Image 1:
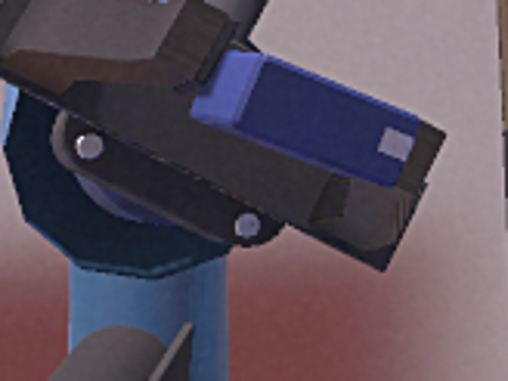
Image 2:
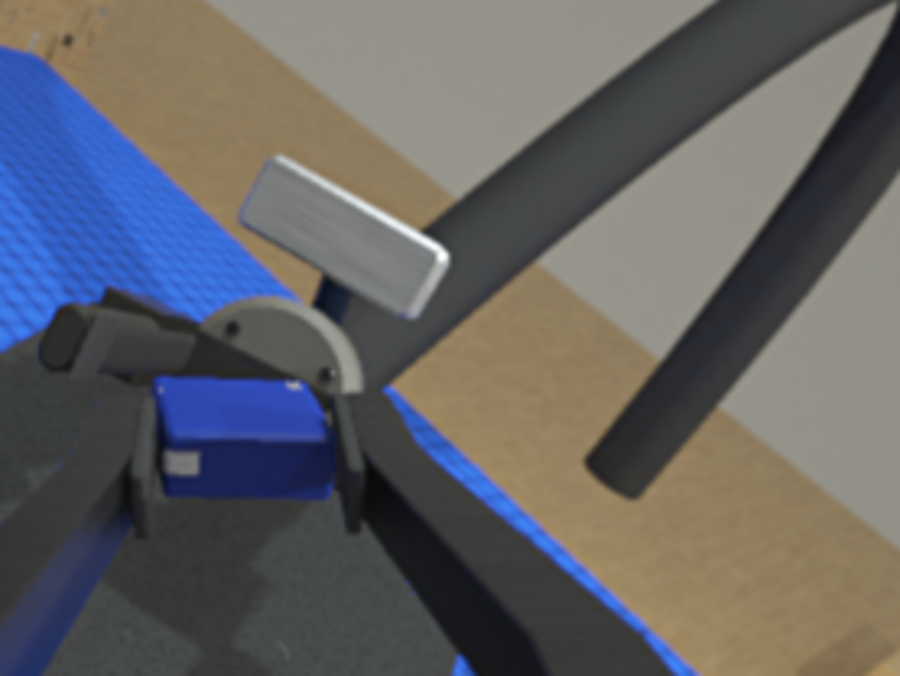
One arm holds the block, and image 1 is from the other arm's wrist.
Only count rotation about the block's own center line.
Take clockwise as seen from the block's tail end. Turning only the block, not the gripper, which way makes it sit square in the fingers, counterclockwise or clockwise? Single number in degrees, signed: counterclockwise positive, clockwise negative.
+7
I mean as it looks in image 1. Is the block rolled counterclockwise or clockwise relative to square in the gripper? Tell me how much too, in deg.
7° counterclockwise
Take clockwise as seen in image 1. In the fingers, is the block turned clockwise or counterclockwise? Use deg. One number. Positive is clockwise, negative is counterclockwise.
-7
